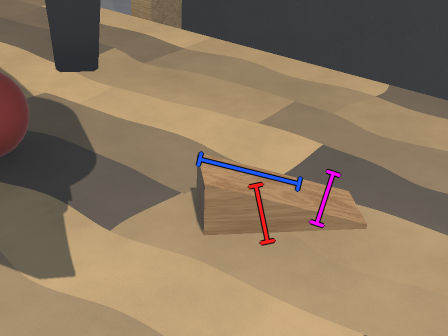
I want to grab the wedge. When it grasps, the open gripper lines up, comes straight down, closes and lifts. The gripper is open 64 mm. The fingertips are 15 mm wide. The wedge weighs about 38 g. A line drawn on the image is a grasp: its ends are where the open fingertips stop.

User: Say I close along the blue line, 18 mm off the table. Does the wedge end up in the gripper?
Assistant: No.
